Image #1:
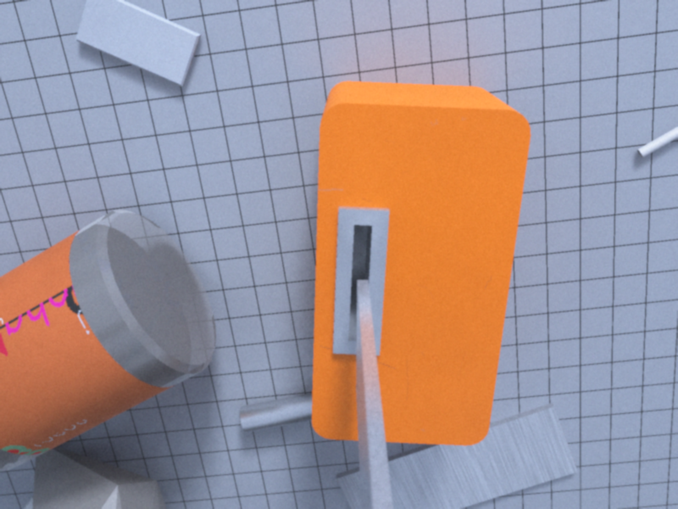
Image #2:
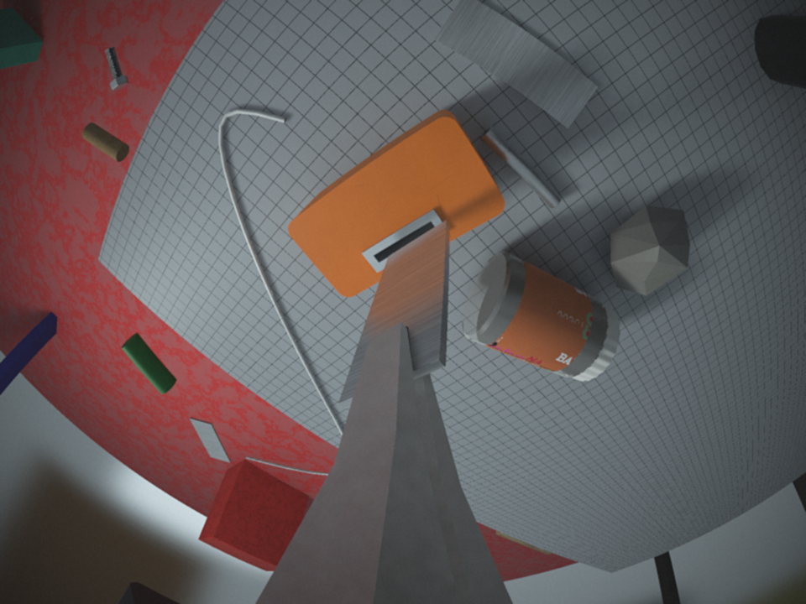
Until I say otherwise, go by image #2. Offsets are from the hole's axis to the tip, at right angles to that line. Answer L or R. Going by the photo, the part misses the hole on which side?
R
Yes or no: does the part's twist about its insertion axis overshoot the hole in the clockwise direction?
No
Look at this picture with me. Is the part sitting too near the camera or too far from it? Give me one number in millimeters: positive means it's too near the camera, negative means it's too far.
+7.5 mm
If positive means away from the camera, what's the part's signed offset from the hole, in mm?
-7.5 mm
